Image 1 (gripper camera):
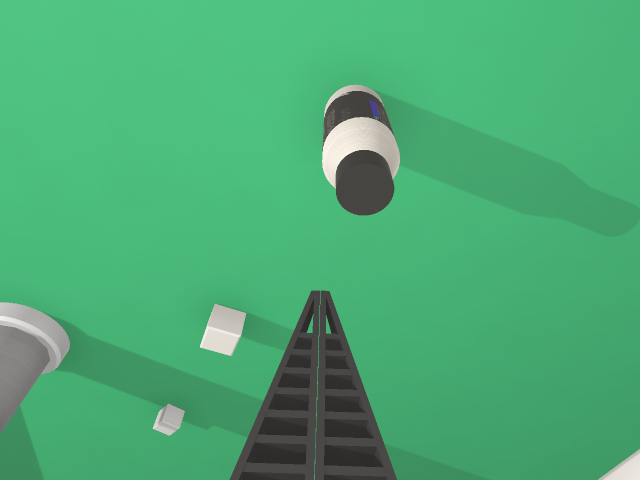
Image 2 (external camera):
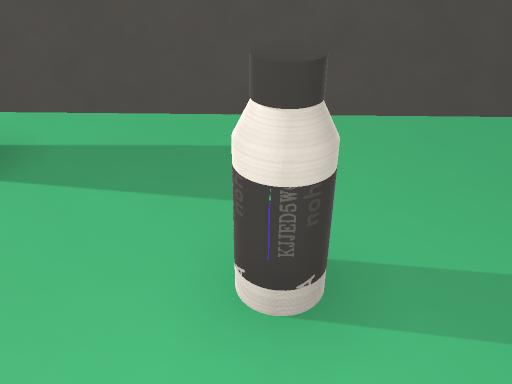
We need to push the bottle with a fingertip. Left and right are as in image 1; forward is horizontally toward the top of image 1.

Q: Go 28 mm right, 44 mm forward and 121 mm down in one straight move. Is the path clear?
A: No
